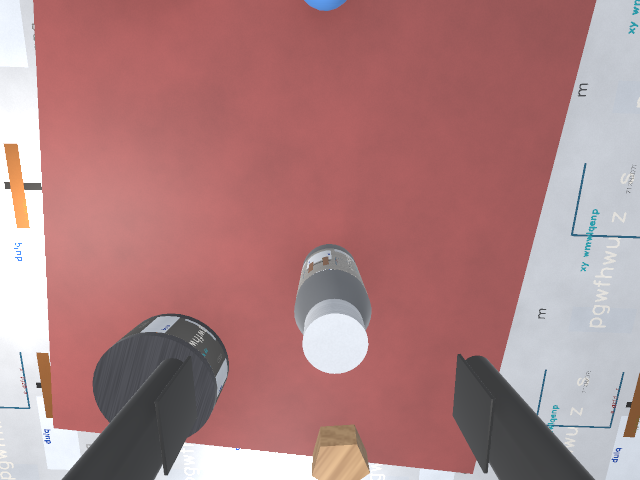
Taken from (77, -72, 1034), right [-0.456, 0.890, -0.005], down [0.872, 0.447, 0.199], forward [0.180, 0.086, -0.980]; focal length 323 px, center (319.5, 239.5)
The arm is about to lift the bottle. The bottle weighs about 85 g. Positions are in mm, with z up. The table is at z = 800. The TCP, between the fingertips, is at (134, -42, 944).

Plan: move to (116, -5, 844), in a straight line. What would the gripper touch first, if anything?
The bottle

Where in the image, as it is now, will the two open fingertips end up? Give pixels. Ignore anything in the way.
(324, 284) and (456, 282)

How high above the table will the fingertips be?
44 mm
